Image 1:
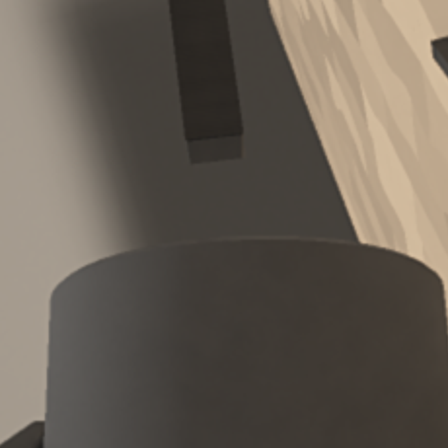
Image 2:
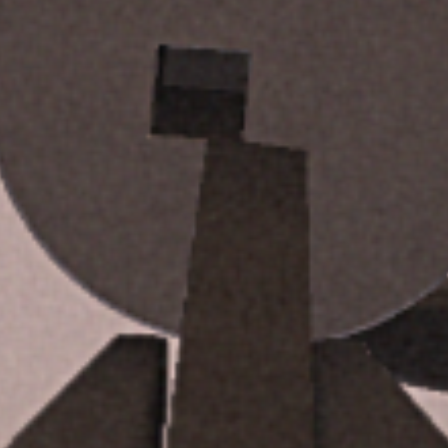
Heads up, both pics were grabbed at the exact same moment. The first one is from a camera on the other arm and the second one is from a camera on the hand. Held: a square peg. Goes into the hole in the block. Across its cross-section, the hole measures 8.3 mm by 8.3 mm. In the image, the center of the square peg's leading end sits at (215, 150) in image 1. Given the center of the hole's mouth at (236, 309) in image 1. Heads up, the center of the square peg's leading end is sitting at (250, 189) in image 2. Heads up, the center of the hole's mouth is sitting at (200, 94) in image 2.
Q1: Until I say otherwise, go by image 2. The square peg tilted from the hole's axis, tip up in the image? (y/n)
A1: yes

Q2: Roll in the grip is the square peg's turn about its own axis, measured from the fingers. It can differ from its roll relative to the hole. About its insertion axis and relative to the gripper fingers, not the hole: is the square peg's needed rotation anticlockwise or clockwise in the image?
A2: anticlockwise

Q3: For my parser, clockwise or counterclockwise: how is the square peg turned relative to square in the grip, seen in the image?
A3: clockwise

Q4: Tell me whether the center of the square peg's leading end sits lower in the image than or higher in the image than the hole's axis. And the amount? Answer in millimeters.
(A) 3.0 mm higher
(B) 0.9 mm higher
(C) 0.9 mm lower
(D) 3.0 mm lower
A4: D

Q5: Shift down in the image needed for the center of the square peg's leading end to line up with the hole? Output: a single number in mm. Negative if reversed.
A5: -3.0
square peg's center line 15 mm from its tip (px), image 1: (203, 56)
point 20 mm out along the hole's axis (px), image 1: (232, 173)
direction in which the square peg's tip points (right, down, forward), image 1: [0.13, 0.93, -0.34]
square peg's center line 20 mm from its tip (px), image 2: (244, 291)
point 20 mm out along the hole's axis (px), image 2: (193, 148)
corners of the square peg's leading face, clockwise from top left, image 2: (207, 135), (307, 149), (292, 242), (193, 228)
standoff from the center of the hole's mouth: 21.5 mm
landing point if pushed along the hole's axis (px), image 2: (251, 126)
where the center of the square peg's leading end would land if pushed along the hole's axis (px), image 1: (218, 299)

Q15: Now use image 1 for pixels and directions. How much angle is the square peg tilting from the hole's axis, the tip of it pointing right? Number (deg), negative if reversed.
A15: +6

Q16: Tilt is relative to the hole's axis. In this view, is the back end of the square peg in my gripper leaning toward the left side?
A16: Yes
